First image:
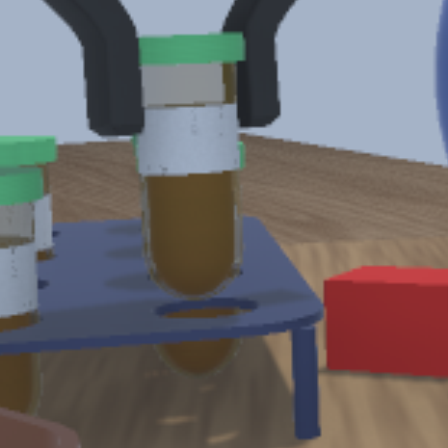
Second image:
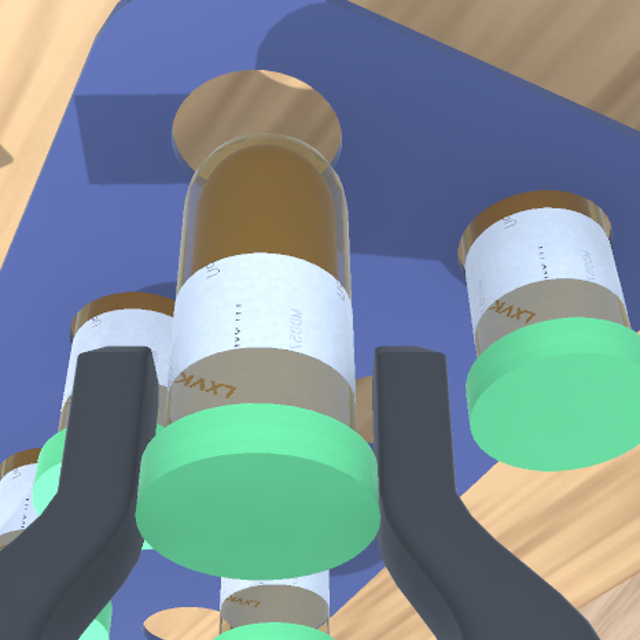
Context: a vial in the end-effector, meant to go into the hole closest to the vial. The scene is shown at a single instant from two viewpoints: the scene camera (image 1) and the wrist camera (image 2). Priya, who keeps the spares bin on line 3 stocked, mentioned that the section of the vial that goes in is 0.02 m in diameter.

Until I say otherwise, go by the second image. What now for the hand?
Move the vial 1.4 mm left and 1.8 mm closer to the camera. Then push it straight in.
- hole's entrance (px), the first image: [206, 307]
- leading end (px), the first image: [196, 298]
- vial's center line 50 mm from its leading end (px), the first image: [183, 51]
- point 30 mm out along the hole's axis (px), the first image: [200, 159]
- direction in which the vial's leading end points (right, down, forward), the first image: [0.04, 1.00, 0.05]
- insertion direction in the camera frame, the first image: [0.03, 1.00, 0.06]
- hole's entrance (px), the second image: [257, 141]
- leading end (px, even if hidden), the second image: [267, 162]
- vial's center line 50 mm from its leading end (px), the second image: [259, 494]
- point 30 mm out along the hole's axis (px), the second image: [251, 314]
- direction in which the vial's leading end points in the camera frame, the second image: [-0.01, -0.78, 0.62]
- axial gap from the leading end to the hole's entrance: 1.8 mm
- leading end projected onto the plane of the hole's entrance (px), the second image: [267, 153]
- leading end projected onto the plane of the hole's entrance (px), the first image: [196, 307]
